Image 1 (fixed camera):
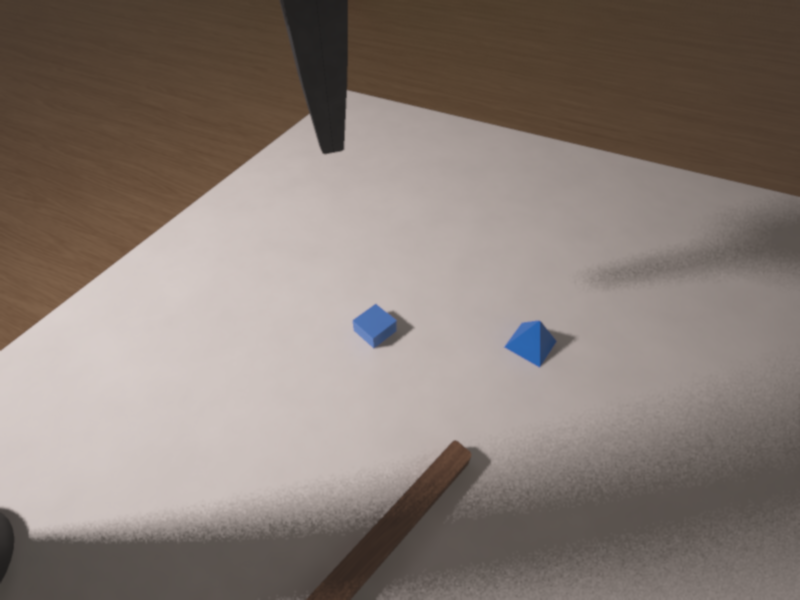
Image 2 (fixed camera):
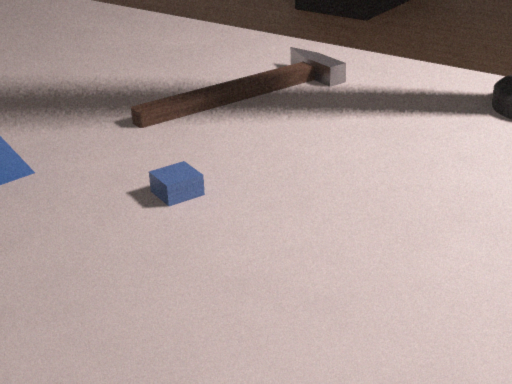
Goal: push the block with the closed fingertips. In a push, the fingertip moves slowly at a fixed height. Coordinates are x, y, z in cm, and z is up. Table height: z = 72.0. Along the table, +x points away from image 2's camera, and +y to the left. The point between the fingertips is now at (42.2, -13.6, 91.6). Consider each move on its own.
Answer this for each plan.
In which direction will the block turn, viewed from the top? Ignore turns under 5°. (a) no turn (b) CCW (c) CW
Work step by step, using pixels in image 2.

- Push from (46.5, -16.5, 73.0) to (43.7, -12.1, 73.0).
Center of mass: (176, 183)
Path: (241, 161) to (184, 178)
The line of the push goes through the center of mass.
That leaves almost no lever to turn it.
Answer: a

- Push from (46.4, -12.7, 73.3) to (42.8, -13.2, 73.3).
Center of mass: (176, 183)
Path: (194, 160) to (197, 180)
Looking along the push, its line passes 1.5 cm left of the center of mass.
Pushing on the left turns it clockwise.
Answer: c

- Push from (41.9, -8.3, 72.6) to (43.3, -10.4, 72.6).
Center of mass: (176, 183)
Path: (132, 195) to (161, 186)
Looking along the push, its line passes 0.7 cm left of the center of mass.
Pushing on the left turns it clockwise.
Answer: c

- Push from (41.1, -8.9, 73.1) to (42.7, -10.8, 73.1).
Center of mass: (176, 183)
Path: (138, 194) to (165, 184)
The line of the push goes through the center of mass.
That leaves almost no lever to turn it.
Answer: a
